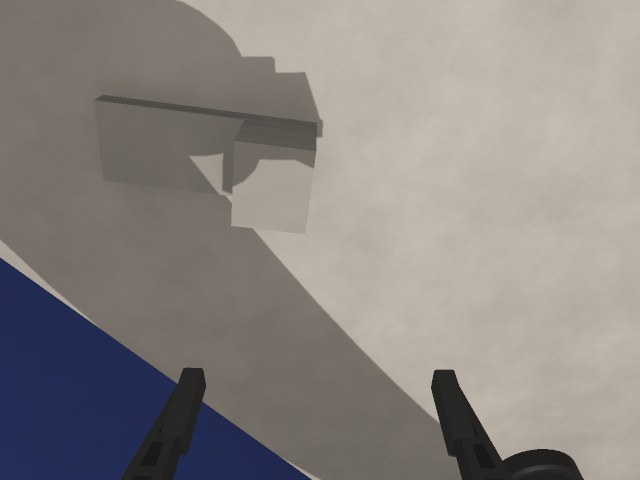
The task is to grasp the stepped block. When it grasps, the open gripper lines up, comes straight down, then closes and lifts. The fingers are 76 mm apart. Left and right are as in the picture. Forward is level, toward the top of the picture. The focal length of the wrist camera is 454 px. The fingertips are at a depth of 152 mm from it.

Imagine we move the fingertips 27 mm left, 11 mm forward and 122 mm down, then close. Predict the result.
The fingers miss it, and close on air.

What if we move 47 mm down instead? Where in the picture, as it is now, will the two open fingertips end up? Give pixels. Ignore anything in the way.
[229, 291] and [409, 293]

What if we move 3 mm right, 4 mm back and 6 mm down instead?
[217, 370] and [434, 372]
